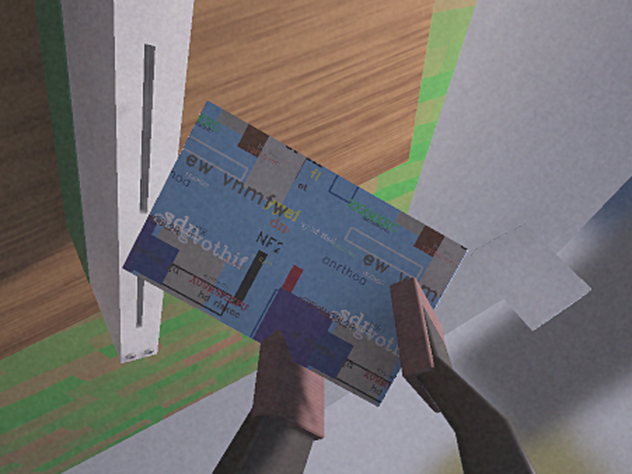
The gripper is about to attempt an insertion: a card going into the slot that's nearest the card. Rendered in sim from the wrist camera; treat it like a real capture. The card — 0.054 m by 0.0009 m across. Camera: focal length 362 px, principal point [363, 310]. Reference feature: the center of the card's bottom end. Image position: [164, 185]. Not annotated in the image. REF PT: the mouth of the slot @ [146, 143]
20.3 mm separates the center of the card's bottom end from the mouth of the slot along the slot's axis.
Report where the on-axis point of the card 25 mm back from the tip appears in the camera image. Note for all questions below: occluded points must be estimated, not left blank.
[241, 228]
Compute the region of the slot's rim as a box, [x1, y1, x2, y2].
[139, 43, 155, 213]
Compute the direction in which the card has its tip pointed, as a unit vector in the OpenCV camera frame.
[-0.87, -0.48, -0.04]
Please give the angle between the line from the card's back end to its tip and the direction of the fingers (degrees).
66
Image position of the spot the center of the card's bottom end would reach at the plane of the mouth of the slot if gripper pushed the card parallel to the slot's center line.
[140, 142]
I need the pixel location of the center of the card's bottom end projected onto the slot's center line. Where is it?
[170, 185]
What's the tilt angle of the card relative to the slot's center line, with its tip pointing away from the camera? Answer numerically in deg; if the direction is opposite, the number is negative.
-13
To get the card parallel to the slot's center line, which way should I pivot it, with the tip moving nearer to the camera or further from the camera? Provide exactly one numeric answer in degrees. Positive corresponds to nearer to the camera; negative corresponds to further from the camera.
-13
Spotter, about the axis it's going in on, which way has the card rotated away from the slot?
Clockwise
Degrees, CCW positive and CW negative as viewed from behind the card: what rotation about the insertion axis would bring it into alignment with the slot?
38°
